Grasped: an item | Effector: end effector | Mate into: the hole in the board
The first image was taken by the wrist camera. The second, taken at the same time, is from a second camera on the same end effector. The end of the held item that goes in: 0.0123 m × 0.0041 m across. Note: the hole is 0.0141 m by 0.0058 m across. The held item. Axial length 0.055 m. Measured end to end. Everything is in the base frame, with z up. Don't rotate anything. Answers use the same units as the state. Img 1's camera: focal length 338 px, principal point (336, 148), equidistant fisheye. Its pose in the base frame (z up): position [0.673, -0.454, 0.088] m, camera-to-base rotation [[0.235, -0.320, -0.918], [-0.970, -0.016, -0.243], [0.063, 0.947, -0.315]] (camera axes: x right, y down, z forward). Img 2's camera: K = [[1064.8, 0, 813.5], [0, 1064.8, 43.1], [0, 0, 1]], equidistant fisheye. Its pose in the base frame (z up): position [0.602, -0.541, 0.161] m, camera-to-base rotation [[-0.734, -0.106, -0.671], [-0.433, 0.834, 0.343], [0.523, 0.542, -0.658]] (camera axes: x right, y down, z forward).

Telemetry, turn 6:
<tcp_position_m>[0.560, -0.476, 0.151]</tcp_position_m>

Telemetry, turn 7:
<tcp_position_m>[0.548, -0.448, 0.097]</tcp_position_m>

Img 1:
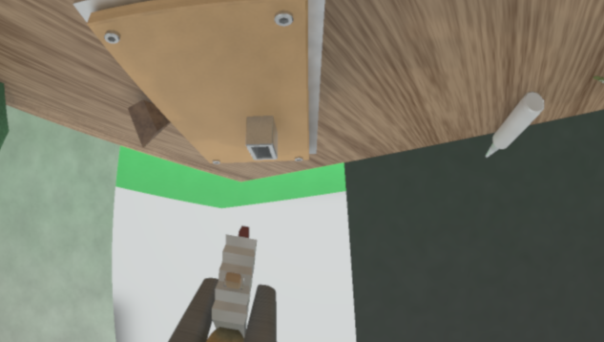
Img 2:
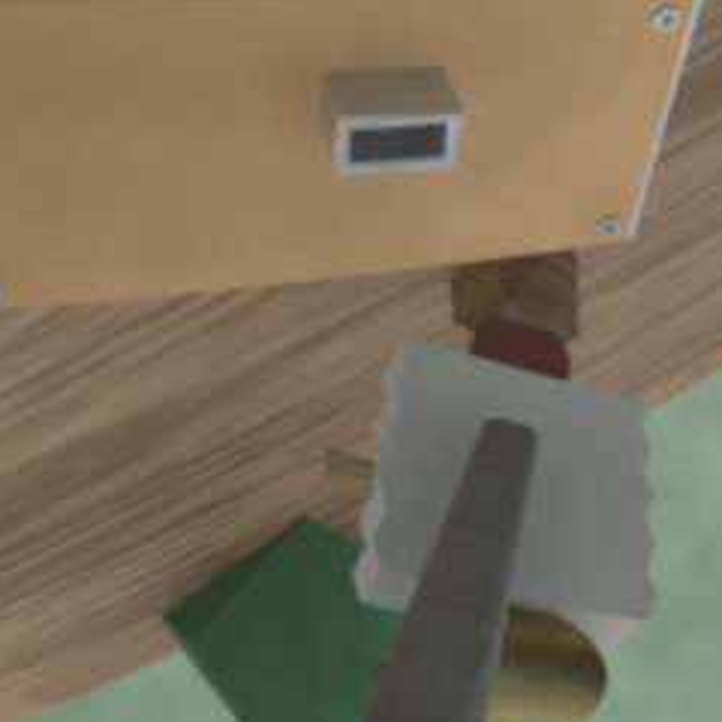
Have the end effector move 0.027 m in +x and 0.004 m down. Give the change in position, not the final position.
[0.027, 0.000, -0.004]

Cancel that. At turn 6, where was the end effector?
[0.560, -0.476, 0.151]

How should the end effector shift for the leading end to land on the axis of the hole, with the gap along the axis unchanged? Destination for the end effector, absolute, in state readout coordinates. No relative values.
[0.558, -0.455, 0.097]
